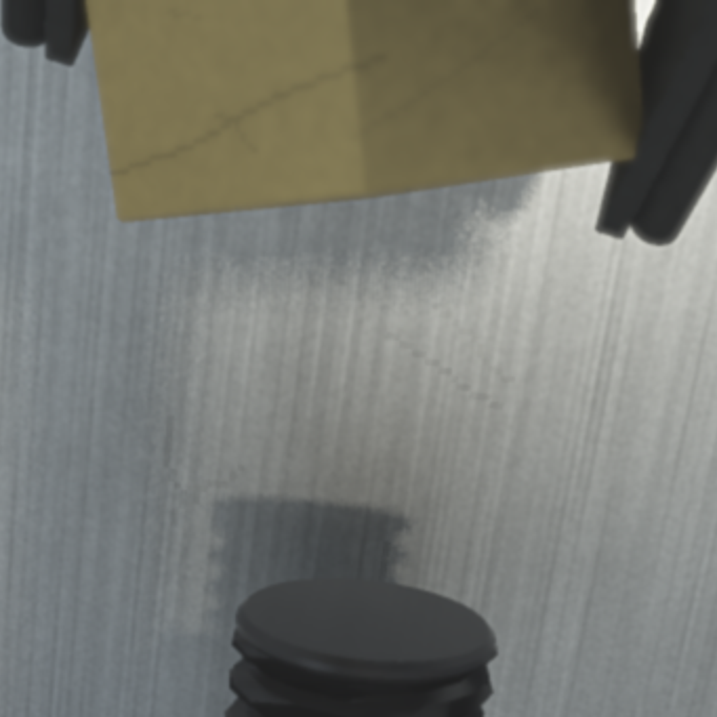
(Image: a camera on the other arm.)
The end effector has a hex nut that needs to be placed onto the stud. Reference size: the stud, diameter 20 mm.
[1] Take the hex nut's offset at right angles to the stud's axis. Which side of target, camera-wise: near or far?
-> Near.
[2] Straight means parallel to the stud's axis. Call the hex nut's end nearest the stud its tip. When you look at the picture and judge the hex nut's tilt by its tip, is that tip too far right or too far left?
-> The tip is too far right.
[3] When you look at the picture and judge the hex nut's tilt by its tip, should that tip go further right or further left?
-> The tip should go further left.
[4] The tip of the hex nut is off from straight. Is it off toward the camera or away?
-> toward
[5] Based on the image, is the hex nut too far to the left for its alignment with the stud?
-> Yes
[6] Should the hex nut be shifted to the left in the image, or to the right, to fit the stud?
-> It should be shifted to the right.
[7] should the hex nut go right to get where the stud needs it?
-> yes
